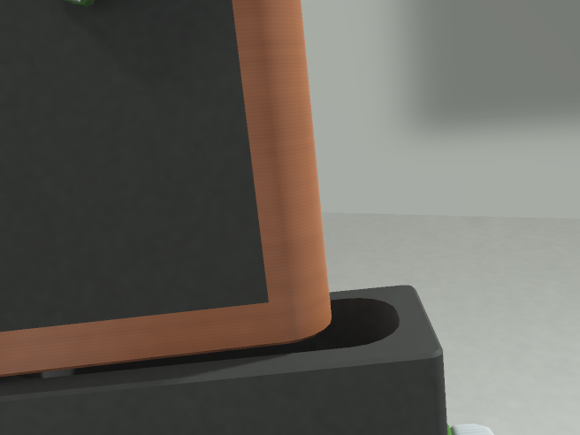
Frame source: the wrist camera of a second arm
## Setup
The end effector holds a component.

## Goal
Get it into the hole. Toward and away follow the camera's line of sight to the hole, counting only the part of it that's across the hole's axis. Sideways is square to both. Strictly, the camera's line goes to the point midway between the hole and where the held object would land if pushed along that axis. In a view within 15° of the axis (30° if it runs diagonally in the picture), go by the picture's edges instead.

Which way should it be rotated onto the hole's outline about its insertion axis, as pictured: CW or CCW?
CW
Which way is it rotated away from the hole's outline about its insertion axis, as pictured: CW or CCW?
CCW
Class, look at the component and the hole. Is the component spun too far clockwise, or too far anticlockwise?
anticlockwise
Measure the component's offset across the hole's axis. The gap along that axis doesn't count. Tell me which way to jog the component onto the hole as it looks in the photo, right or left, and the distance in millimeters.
Right, 7.2 millimeters
